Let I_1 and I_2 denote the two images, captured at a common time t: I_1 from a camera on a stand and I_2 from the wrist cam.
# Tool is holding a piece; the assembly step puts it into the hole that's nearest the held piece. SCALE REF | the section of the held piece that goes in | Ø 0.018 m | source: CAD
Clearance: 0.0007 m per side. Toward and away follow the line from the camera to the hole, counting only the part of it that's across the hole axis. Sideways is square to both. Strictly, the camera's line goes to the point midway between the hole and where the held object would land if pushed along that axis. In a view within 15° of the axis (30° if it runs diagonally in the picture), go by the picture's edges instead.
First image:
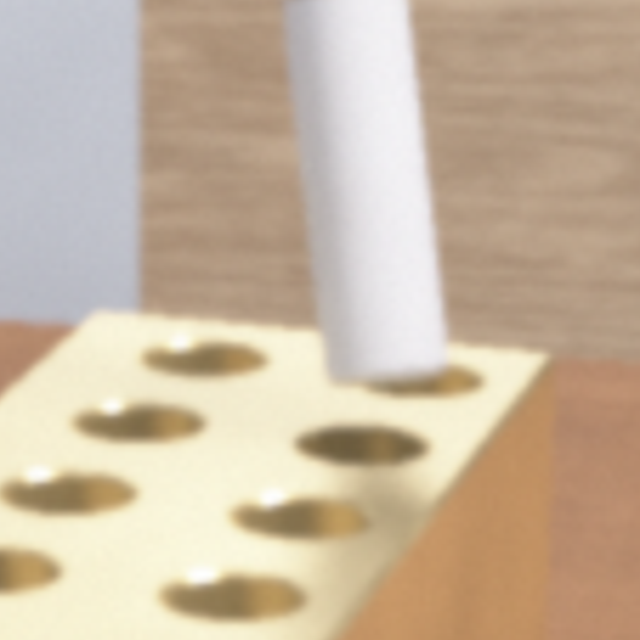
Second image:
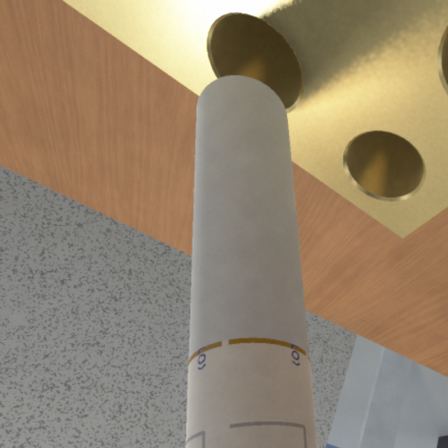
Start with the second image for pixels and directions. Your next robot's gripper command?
Swing the piece's rear end 17° to the left and 13° further from the camera, pivoting on its tip. Move the piece 2 mm to the left and 3 mm nearer to the camera. Then slide it straight in.
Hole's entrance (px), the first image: [363, 445]
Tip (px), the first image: [387, 380]
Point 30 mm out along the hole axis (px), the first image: [367, 247]
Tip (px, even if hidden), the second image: [243, 116]
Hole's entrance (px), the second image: [255, 69]
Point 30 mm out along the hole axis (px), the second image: [200, 175]
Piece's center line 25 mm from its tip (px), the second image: [246, 209]
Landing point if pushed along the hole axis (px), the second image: [259, 86]
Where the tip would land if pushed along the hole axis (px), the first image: [386, 443]
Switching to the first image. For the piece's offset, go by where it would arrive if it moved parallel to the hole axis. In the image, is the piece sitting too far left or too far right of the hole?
Right
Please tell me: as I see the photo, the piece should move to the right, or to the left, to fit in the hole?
To the left
